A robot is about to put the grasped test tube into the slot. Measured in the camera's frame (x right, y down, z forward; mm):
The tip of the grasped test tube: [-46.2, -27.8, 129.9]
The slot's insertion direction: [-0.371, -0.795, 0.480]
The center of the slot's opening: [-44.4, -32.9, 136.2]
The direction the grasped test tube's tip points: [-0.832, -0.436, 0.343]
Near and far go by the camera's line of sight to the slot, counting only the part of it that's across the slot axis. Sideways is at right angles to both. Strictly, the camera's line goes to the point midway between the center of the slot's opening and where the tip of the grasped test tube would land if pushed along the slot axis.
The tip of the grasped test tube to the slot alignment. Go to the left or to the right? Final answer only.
Right

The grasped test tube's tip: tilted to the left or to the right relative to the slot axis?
Left

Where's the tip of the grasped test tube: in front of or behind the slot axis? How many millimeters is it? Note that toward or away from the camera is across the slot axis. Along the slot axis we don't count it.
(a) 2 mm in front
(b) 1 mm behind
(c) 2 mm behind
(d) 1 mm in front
a

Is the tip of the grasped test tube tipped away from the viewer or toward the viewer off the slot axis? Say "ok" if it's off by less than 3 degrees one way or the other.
Away
